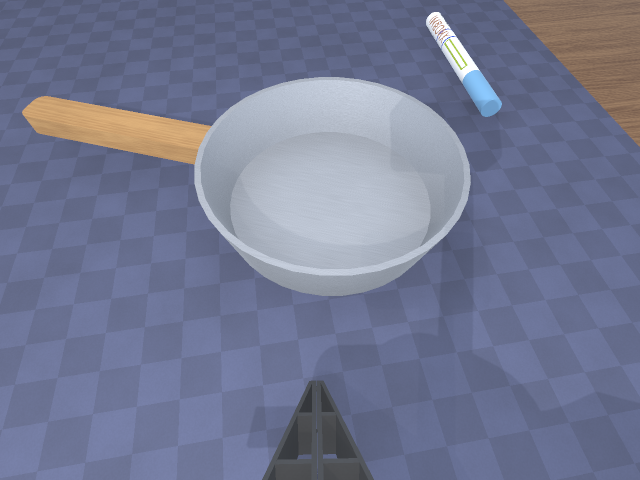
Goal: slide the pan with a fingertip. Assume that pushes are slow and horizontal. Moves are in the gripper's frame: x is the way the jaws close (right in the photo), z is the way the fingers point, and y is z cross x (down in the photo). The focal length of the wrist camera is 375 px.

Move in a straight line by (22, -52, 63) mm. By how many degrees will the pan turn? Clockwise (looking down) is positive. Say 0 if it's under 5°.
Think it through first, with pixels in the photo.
The push goes from (316, 394) to (352, 246).
In the photo, it goes mostly up.
The center of mass is at (316, 185).
The push's line passes right of the center of mass.
Pushing up, right of the center of mass, turns it counterclockwise.
Answer: -10
